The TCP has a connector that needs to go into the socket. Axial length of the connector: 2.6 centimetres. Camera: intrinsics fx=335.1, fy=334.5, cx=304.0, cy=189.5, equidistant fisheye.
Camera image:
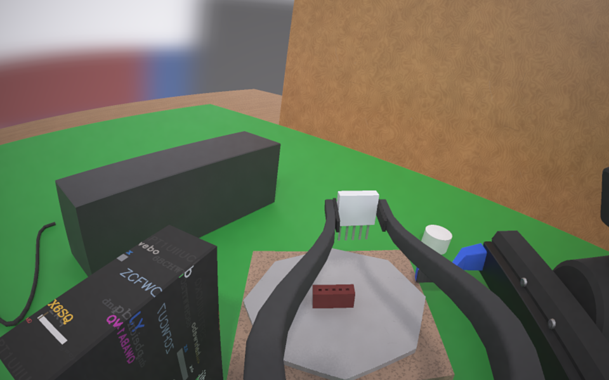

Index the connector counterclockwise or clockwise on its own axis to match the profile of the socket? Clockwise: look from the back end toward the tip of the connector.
clockwise
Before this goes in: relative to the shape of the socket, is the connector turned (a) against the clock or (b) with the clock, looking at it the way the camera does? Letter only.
a
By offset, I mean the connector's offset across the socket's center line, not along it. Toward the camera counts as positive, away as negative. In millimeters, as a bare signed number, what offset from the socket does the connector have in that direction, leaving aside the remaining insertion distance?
-9
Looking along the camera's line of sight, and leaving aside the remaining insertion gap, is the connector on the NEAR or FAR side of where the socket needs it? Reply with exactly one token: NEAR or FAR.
FAR
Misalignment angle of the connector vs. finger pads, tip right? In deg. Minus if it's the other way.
-2.5
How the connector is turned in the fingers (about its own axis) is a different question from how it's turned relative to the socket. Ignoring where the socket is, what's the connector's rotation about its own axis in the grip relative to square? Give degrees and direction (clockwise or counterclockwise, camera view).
7.1° counterclockwise
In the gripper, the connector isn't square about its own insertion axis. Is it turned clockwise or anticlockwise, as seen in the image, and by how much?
anticlockwise, 7.1°
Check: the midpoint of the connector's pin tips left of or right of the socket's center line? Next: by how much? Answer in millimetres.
right, 7 mm
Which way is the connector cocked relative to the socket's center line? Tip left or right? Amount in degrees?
left, 2.5 deg
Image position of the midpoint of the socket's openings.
[333, 289]
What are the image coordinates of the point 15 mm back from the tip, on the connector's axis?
[356, 212]
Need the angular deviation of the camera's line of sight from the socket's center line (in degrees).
47.9 deg
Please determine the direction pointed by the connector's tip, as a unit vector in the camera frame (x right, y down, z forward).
[-0.04, 0.90, 0.43]
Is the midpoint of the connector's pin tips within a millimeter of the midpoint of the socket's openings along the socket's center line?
no
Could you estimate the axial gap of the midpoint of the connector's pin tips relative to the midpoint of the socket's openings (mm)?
26 mm
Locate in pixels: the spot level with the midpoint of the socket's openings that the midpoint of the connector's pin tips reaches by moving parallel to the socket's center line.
[348, 279]
